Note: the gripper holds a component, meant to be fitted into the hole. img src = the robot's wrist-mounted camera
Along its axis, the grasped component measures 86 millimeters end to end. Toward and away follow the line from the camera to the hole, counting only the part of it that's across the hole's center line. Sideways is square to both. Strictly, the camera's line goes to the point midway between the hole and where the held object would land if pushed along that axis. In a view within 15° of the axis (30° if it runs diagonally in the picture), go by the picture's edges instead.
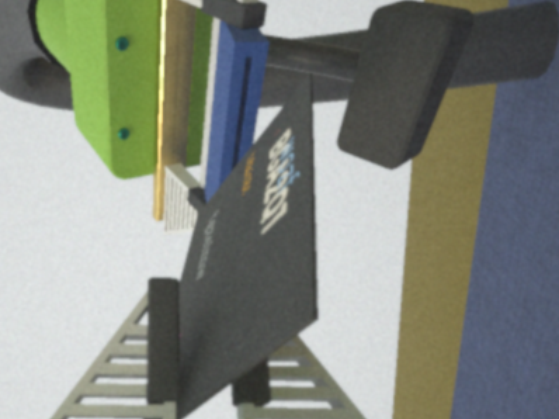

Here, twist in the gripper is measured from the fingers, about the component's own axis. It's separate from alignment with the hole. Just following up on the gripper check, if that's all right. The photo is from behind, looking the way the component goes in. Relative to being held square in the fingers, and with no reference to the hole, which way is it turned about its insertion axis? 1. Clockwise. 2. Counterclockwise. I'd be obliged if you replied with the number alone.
1

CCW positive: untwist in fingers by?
+27°

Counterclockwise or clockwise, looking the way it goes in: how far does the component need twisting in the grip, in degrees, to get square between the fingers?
counterclockwise, 27 degrees

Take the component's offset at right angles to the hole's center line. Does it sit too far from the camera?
No.

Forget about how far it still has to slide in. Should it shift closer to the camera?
No

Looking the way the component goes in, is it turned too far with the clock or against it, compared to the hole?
With it

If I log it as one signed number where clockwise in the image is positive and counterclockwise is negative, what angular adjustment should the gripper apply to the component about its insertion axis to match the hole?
-28°

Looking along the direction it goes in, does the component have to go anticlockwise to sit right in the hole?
Yes

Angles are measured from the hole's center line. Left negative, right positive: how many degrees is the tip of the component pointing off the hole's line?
13°

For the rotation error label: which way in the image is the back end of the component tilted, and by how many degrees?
Left, 13°

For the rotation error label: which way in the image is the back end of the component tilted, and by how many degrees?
Left, 13°

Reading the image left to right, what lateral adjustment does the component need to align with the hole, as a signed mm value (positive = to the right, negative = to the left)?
-2.9 mm

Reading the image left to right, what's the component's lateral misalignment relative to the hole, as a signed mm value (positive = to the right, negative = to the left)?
+2.9 mm

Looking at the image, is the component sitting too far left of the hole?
No
